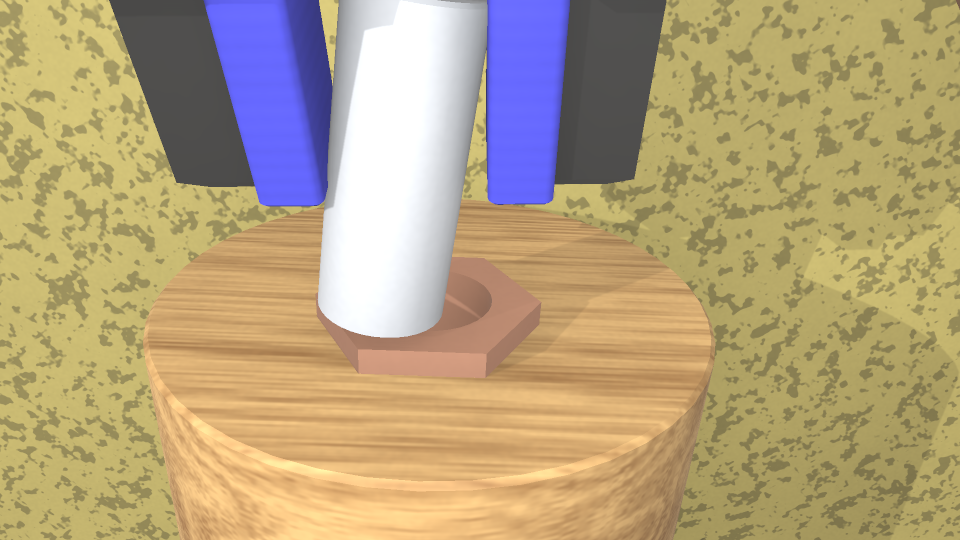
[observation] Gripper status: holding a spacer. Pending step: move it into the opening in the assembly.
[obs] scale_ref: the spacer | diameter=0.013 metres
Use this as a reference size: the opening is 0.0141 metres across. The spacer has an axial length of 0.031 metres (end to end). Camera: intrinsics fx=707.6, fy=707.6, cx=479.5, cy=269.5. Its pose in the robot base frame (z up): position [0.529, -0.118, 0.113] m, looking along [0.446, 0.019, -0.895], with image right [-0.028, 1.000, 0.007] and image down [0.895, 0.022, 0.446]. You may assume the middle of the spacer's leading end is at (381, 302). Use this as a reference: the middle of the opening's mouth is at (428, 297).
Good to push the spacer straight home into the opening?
No. Tilt the spacer's rear end 7° left, pivoting on its tip. Shift the spacer 5 mm right and 4 mm away from the camera. Then push it straight in.
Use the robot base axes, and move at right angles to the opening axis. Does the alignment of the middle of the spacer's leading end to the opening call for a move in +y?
Yes
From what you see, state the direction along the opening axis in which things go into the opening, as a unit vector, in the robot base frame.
[1.00, -0.02, 0.00]
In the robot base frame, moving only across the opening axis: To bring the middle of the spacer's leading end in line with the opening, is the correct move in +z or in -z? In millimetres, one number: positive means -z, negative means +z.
5
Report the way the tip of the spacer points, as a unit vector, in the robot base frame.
[0.99, -0.14, -0.02]
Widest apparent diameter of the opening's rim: 127 px
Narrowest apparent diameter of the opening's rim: 61 px
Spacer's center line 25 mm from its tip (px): (409, 60)
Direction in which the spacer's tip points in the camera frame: [-0.17, 0.87, 0.46]
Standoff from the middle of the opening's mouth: 2 mm
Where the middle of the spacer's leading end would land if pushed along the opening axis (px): (381, 318)
